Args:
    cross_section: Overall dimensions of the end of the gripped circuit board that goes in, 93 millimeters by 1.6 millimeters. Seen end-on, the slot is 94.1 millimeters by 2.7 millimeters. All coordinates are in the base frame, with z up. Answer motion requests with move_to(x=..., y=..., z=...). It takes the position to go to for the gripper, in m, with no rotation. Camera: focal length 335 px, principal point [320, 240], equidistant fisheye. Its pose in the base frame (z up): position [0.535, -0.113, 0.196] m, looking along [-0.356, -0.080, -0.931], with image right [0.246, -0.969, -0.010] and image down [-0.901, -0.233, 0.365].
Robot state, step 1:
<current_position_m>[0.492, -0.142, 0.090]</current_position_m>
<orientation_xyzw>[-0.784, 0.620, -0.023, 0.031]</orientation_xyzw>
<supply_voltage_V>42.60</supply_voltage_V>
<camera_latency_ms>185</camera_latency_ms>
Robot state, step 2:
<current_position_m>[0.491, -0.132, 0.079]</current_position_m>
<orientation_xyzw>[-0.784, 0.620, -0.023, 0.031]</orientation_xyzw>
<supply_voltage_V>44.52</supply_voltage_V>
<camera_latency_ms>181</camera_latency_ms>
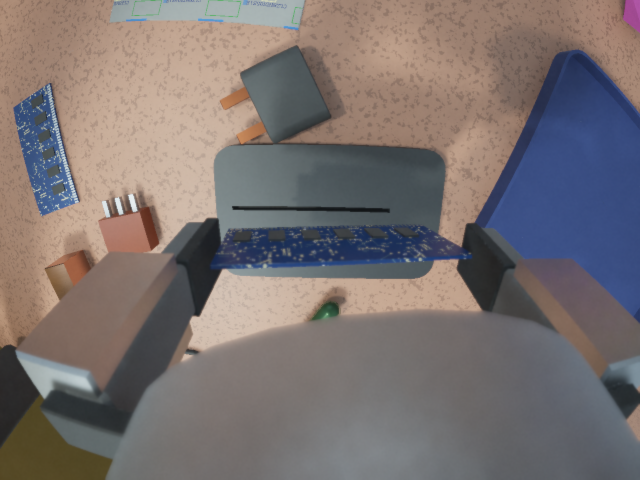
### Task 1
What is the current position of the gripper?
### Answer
[0.491, -0.132, 0.079]

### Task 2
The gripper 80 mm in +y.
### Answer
move_to(x=0.491, y=-0.052, z=0.079)

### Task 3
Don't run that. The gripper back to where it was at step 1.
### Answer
move_to(x=0.492, y=-0.142, z=0.090)

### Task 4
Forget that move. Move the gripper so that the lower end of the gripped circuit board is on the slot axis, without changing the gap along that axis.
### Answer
move_to(x=0.486, y=-0.123, z=0.079)
